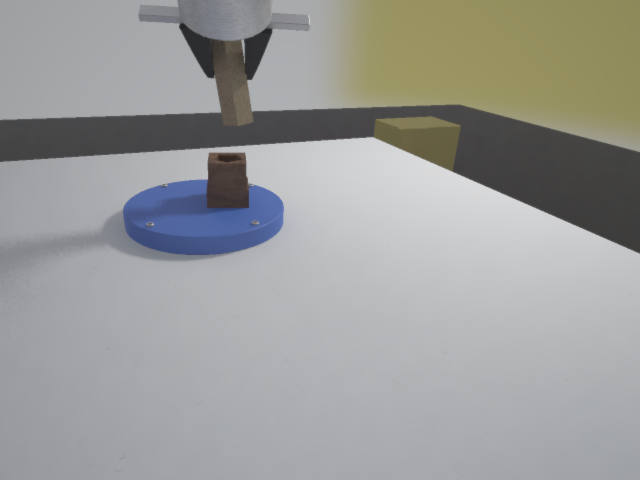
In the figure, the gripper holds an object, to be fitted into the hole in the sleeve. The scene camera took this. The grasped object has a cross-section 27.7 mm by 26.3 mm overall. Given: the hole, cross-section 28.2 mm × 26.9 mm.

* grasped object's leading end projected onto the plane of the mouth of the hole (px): (239, 158)
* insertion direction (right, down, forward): [-0.06, 0.90, 0.43]
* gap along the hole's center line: 33.4 mm
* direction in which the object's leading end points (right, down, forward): [0.08, 0.89, 0.45]
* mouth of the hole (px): (227, 157)
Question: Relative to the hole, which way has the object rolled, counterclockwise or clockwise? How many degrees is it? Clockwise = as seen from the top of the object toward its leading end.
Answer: 3 degrees clockwise
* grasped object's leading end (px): (238, 123)
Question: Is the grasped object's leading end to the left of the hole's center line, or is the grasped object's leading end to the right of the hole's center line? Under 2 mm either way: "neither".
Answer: right
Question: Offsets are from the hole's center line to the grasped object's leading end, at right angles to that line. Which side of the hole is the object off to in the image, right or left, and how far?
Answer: Right, 11.5 mm
